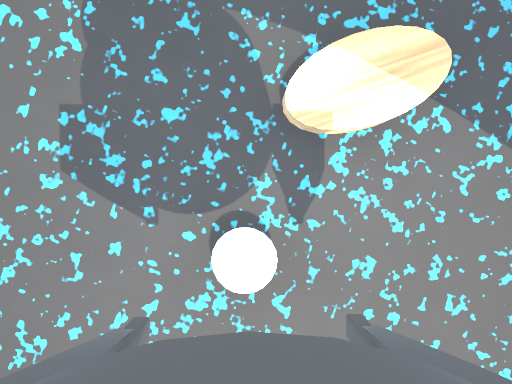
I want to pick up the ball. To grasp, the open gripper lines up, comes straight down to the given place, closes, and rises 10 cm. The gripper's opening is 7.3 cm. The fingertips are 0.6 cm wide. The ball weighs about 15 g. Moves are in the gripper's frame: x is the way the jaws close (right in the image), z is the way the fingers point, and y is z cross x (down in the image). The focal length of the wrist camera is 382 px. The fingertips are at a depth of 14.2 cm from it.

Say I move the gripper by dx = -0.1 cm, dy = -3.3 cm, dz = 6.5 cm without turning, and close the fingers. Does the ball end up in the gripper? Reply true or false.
false
